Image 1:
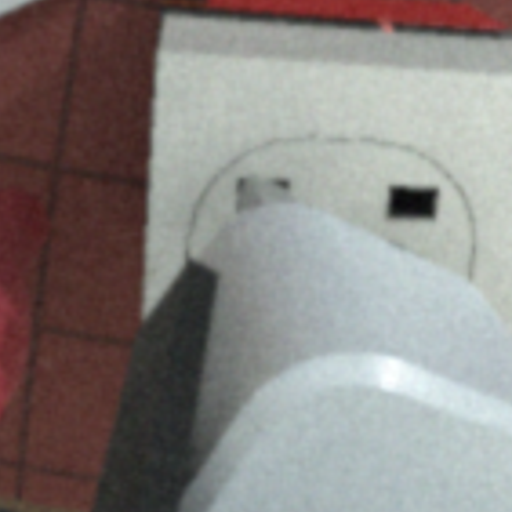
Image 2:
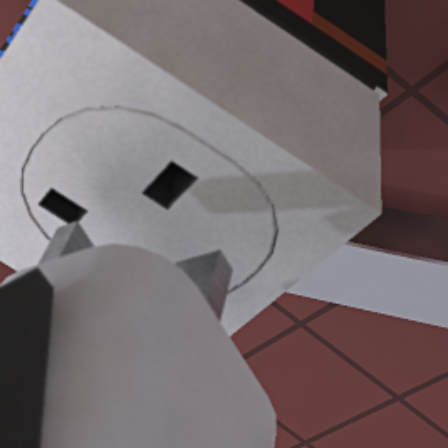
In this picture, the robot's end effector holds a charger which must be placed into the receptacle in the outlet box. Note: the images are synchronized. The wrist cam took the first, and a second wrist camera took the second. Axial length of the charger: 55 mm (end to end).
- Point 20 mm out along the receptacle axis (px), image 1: [351, 317]
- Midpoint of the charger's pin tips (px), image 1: [296, 283]
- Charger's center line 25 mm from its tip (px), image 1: [333, 376]

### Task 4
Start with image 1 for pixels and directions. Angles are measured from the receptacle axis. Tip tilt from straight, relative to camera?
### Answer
4° toward the camera.

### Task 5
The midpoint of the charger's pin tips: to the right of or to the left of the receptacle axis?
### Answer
Left

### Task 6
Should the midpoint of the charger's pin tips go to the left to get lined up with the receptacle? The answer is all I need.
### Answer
No
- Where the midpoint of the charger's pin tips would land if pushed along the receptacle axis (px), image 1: [290, 256]
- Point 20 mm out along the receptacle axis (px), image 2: [116, 302]
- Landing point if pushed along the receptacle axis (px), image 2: [174, 232]
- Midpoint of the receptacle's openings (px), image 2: [145, 211]

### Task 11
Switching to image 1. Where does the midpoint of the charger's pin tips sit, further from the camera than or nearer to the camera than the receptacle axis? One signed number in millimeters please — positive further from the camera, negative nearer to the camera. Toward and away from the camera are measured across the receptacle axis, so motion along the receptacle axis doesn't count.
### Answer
-2.4

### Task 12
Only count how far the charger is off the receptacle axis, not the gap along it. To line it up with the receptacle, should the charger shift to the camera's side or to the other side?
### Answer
the other side

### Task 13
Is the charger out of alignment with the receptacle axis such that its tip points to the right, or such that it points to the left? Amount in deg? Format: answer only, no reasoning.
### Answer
3° left
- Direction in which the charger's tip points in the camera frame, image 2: [0.30, -0.44, 0.85]
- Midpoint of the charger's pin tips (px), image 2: [163, 275]

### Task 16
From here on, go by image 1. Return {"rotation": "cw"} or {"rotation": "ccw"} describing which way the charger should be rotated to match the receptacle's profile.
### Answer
{"rotation": "ccw"}

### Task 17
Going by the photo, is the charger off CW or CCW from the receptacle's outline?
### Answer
It's off 26° CW.
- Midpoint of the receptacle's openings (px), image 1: [332, 260]
